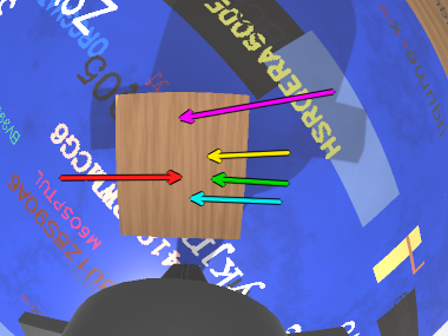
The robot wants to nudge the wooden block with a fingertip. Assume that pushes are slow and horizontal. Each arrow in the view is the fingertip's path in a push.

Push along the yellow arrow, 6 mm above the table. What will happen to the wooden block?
It slides along with almost no turn.

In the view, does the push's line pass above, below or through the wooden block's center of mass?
Through it

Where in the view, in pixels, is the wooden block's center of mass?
(183, 161)

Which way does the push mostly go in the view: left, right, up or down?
left

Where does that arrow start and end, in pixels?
From (287, 152) to (210, 156)
